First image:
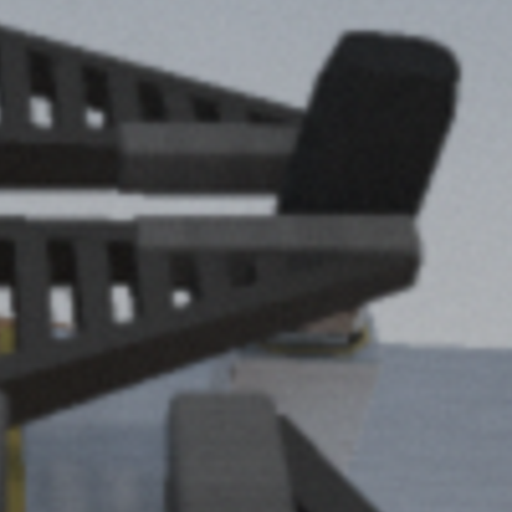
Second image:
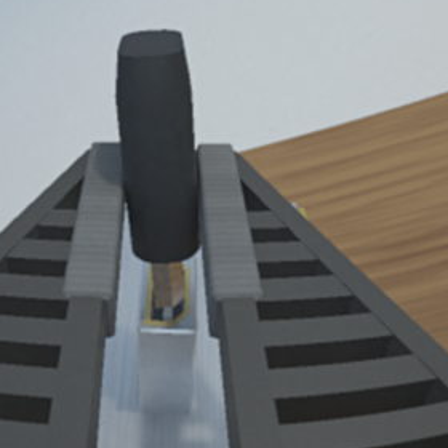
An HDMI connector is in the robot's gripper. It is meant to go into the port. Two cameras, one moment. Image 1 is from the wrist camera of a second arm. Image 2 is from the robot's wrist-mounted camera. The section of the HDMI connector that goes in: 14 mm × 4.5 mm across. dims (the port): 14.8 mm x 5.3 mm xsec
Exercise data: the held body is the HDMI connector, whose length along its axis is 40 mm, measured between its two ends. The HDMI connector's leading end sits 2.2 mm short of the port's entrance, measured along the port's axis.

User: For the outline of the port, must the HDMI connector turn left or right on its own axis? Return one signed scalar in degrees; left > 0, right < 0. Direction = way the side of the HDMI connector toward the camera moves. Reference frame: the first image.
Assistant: 2
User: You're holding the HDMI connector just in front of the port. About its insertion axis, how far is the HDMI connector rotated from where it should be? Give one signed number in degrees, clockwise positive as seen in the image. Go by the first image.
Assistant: -2°
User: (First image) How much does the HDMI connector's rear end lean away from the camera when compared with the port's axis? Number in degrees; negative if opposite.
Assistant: 6
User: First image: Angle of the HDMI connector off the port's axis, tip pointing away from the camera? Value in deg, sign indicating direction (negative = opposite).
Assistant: -6
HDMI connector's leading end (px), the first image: (308, 321)
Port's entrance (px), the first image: (305, 332)
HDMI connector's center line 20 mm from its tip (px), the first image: (352, 193)
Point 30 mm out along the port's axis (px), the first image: (358, 149)
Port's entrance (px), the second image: (168, 289)
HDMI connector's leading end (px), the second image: (169, 280)
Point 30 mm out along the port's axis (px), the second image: (172, 129)
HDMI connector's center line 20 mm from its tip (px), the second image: (160, 172)
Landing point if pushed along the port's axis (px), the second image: (169, 289)
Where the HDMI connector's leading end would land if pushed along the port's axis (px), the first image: (305, 333)
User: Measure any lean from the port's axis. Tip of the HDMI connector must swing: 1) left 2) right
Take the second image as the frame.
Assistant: 1
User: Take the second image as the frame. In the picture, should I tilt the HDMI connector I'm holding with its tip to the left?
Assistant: Yes
